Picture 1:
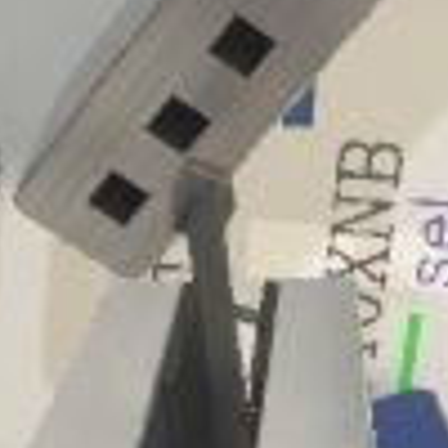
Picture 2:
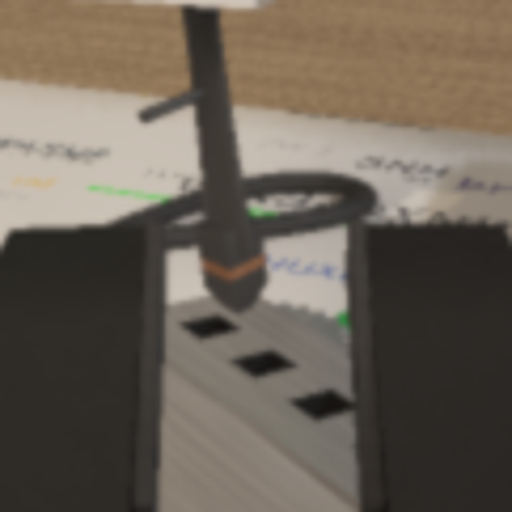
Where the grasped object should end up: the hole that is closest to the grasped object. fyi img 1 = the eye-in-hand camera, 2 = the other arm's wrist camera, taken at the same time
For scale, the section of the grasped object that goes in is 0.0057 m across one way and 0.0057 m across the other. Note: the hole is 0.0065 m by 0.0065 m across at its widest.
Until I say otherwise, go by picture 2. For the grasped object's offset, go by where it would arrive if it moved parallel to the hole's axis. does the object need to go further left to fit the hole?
no
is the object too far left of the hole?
yes
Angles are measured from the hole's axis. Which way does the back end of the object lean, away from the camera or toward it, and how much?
Toward the camera, 6 degrees.
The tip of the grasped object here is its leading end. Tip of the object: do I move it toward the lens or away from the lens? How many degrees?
Toward the lens, 6°
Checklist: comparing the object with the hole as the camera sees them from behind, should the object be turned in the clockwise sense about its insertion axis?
Yes
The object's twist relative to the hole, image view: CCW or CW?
CCW
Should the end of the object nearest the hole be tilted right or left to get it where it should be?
left
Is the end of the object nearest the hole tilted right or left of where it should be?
right
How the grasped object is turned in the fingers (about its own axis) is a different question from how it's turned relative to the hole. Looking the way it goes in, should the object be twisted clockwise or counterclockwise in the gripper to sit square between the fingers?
It should be twisted counterclockwise in the gripper.
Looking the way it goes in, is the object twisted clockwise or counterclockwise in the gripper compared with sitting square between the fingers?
It's twisted clockwise in the gripper.
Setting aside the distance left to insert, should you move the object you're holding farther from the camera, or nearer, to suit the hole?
Farther
